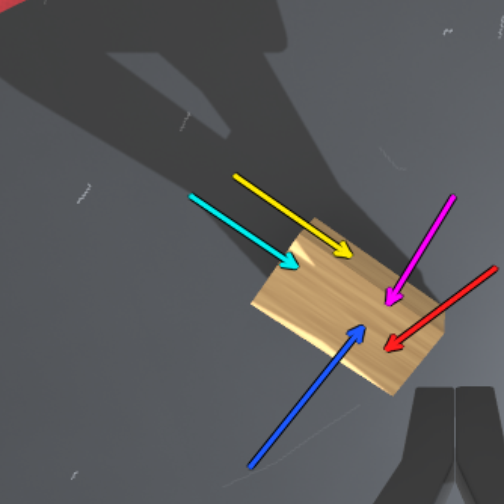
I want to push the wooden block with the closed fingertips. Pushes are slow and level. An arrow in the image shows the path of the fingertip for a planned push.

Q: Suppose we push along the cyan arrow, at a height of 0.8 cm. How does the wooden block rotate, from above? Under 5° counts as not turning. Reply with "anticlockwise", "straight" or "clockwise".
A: straight
